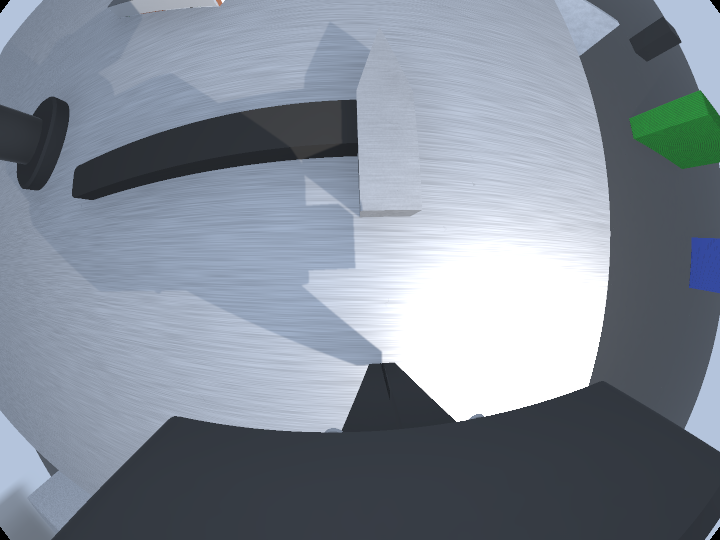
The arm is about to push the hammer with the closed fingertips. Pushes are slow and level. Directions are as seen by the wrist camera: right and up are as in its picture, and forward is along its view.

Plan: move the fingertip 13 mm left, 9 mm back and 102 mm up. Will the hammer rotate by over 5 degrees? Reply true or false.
false

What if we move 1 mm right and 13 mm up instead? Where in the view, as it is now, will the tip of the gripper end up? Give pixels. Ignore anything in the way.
(385, 343)

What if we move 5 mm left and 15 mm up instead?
(372, 340)
